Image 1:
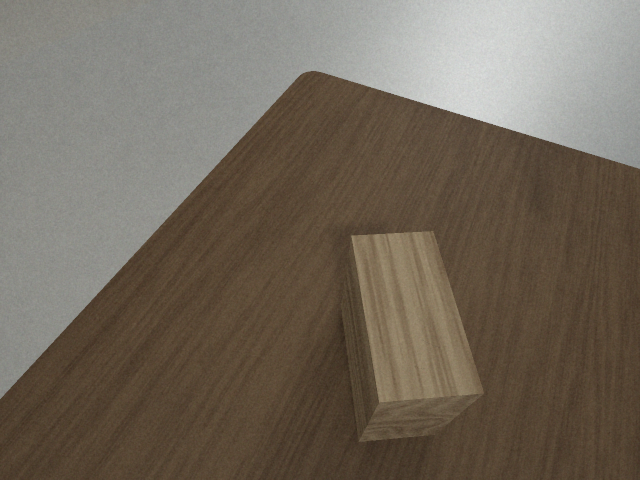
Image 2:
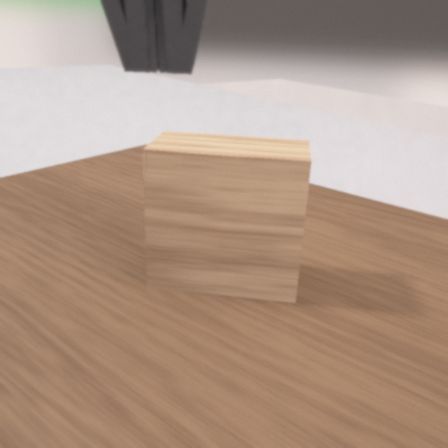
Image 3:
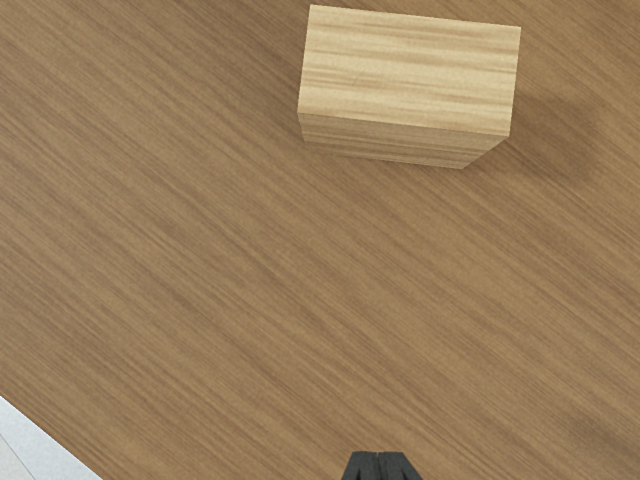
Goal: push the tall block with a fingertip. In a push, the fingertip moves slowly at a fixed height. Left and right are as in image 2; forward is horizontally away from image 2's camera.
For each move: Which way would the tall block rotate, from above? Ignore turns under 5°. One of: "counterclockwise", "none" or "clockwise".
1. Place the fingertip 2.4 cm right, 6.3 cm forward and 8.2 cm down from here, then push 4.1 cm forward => counterclockwise
